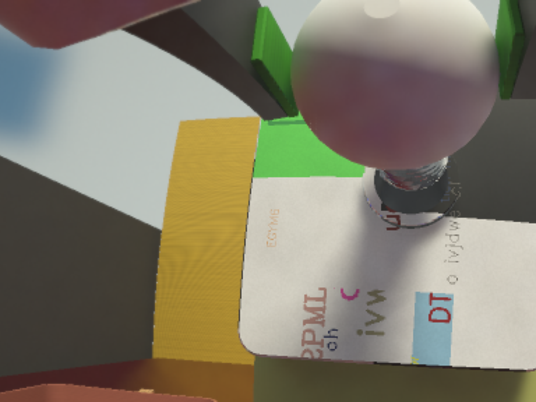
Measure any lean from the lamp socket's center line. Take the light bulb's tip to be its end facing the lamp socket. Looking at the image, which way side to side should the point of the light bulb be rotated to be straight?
Left
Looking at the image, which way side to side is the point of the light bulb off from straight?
Right
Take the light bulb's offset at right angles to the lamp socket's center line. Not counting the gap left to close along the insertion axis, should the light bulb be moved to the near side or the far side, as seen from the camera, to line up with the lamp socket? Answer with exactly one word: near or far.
near
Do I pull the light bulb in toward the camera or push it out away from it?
Pull it in toward the camera, 6 mm.
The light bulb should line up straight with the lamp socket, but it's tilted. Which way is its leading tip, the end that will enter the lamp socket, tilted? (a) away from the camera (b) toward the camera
b
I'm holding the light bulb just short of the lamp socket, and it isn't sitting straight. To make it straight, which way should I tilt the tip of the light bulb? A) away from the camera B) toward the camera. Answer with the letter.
A
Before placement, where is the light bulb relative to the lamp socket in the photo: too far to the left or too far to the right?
It's too far to the right.
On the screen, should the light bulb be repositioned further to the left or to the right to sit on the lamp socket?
It should be repositioned further to the left.
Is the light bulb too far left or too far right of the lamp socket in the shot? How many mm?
Right, 1 mm
